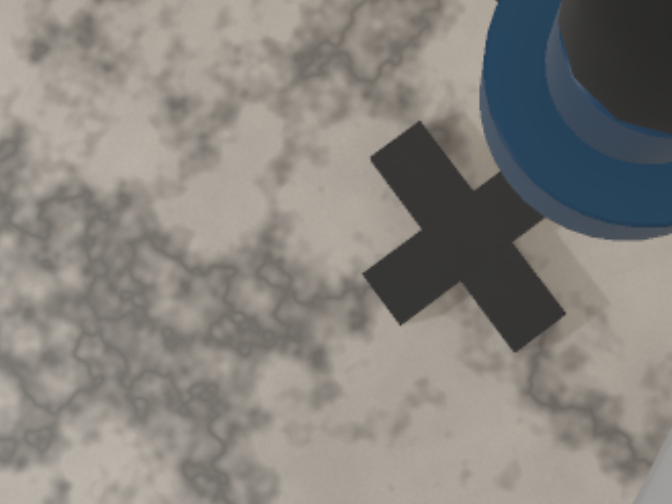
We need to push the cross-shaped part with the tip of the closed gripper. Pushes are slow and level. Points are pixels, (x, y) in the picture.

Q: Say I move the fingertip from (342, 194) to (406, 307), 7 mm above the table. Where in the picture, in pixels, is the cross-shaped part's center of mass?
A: (466, 236)

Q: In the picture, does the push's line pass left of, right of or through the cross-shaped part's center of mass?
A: Left of it

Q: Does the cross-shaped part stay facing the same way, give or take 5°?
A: No.
